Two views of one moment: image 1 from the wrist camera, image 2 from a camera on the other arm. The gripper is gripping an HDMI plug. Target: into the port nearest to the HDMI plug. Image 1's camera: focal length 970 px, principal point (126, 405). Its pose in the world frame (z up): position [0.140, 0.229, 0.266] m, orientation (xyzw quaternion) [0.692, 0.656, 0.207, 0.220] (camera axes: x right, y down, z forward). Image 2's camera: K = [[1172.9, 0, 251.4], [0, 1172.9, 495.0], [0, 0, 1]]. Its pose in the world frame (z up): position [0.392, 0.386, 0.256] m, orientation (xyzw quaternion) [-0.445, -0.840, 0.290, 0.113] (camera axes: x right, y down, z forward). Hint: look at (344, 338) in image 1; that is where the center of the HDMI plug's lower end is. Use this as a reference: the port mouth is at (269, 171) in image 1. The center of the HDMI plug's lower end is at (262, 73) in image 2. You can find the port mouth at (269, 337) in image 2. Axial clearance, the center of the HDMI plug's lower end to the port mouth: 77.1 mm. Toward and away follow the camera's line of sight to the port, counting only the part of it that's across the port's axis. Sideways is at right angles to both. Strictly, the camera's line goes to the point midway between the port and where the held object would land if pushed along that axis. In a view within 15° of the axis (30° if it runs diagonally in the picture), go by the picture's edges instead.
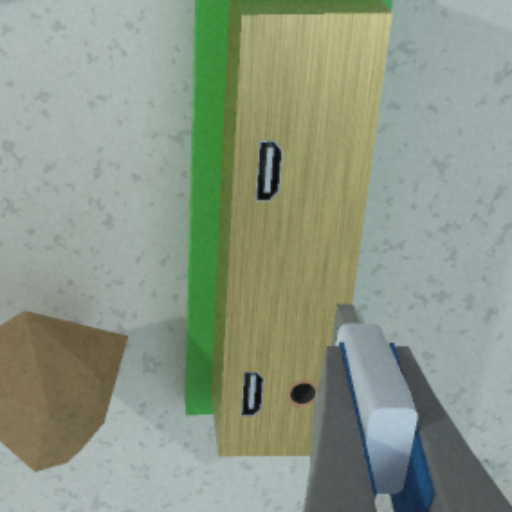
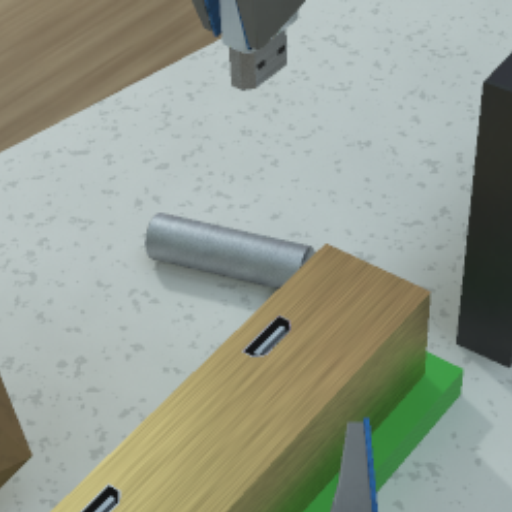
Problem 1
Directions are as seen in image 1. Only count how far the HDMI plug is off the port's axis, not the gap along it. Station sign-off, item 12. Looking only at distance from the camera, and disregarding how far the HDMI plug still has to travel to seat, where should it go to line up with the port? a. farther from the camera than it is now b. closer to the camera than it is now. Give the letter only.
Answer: b
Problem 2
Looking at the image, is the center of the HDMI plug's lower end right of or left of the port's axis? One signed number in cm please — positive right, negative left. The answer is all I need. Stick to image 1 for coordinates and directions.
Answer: +0.37
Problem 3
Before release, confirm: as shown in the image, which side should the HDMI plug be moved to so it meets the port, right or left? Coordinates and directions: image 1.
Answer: Left
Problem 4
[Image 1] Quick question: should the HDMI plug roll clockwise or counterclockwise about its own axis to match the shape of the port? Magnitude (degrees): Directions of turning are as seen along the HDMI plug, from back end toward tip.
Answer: 0.9 degrees counterclockwise
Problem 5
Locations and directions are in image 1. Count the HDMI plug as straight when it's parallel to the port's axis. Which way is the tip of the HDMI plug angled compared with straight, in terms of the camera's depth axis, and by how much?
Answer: Away from the camera, 2.0°
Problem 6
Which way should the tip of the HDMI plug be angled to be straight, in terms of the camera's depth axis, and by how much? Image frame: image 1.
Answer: Toward the camera, 2.0°
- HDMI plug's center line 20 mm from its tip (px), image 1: (367, 399)
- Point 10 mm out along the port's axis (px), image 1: (274, 187)
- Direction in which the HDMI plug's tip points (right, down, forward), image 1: [0.00, -0.55, 0.84]
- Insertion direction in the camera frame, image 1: [0.00, -0.58, 0.82]
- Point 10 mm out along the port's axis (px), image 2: (267, 309)
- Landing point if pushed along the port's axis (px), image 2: (281, 345)
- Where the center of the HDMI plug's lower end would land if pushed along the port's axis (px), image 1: (285, 172)
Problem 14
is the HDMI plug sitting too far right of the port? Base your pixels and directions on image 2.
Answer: yes
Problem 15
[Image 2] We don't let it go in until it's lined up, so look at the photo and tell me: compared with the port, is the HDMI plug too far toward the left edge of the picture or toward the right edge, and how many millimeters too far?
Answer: Toward the right edge, 2.9 mm
